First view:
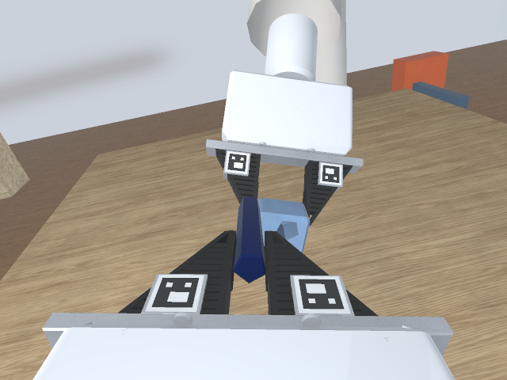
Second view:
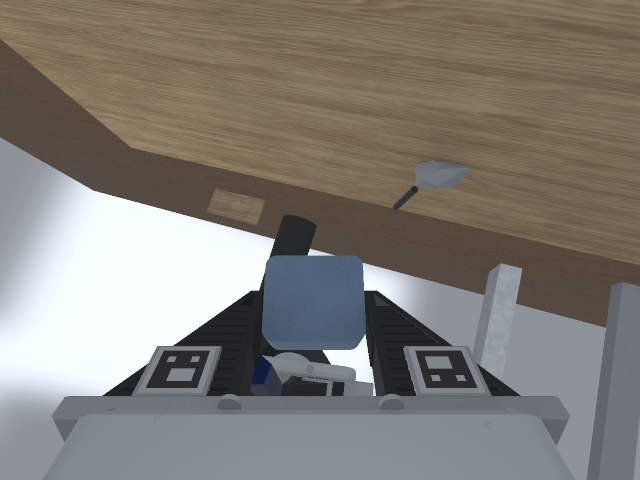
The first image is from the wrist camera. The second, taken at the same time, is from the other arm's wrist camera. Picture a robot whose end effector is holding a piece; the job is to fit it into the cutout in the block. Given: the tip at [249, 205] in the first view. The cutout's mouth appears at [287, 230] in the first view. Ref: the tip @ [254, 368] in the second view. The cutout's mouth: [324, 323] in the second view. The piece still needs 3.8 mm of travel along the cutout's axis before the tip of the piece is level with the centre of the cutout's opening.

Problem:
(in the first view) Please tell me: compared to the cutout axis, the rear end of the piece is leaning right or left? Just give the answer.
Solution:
right

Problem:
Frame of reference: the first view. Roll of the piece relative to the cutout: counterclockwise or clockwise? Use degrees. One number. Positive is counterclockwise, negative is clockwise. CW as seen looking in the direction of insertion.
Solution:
+2.4

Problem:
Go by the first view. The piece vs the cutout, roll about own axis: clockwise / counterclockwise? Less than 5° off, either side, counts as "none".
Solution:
none

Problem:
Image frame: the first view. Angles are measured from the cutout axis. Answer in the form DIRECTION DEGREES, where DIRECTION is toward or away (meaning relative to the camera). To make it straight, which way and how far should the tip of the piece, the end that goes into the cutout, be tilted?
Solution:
toward 6.1

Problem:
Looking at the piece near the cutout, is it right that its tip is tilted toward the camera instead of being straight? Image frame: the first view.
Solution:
No

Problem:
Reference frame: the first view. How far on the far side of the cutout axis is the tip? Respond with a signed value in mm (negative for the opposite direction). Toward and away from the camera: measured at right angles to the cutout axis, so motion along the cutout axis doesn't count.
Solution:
-21.7

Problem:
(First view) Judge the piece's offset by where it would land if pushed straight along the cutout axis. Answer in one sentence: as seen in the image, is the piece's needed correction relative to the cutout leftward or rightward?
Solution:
Its needed correction is rightward.

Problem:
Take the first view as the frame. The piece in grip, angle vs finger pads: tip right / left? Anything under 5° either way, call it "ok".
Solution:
ok
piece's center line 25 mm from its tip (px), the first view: [249, 221]
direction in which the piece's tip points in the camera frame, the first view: [-0.02, -0.28, 0.96]
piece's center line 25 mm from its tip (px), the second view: [262, 380]
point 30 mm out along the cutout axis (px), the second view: [323, 336]
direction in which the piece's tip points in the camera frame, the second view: [0.00, -0.49, -0.87]
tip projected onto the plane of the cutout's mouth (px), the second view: [252, 367]
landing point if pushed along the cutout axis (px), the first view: [249, 202]

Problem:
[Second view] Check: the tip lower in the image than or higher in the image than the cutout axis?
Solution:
lower

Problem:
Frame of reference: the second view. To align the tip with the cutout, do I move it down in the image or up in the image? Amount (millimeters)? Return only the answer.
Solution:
15.9 mm up
